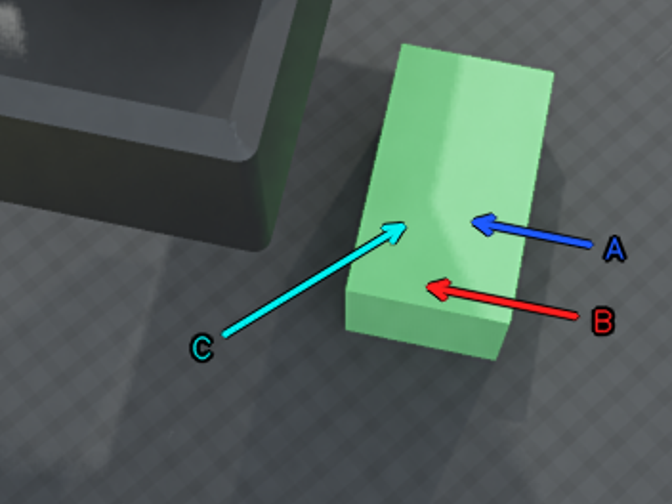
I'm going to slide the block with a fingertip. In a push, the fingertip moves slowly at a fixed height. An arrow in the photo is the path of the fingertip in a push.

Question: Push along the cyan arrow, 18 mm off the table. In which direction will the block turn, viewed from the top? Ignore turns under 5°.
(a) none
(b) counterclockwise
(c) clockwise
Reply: b
